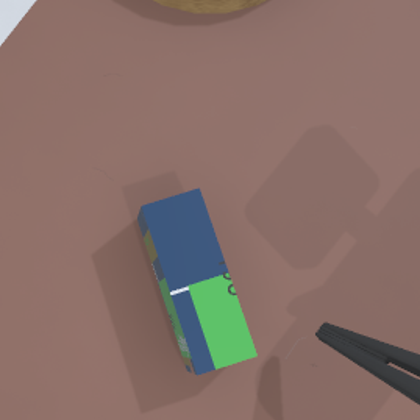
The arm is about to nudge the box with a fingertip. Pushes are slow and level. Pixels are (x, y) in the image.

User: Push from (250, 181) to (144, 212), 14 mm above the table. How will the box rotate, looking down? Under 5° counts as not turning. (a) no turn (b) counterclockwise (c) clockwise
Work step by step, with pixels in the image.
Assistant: In the image, it goes mostly left.
The center of mass is at (193, 282).
The push's line passes above the center of mass.
Pushing left, above the center of mass, turns it counterclockwise.
Answer: b
